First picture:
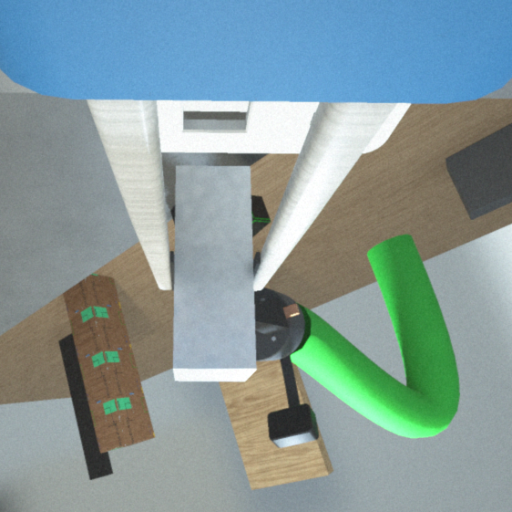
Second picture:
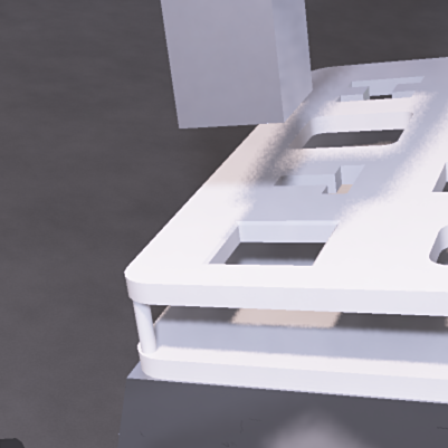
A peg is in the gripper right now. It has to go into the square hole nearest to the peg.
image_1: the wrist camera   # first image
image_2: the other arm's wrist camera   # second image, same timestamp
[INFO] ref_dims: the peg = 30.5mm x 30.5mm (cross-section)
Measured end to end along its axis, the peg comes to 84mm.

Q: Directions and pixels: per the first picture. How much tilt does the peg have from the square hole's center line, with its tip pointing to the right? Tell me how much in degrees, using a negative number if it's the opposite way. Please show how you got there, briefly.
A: Tip at (210, 188)
50 mm back along its center line: (211, 294)
If it were straight, that would be at (211, 294)
The difference has a component of 0.0 px to the left
At about 2.38 px/mm, that's 0.0 / 2.38 = 0.0 mm
Its tail end leans asin(0.0 / 50) = 0° that way
Answer: 0
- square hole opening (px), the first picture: (216, 106)
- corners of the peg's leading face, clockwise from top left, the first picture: (175, 165), (250, 166), (240, 207), (177, 206)
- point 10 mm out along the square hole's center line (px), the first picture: (217, 125)
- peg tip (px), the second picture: (246, 109)
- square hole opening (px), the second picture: (272, 242)
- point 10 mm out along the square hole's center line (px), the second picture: (268, 211)
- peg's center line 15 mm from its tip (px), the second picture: (240, 58)
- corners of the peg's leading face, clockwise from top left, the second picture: (179, 128), (213, 97), (312, 89), (284, 122)
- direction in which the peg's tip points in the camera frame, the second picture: [0.21, 0.89, 0.39]
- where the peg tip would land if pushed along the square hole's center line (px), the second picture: (262, 242)
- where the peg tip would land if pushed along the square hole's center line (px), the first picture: (210, 107)

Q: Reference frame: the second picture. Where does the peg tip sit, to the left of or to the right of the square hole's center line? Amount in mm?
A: 2.9 mm left

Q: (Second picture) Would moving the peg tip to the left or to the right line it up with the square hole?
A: right
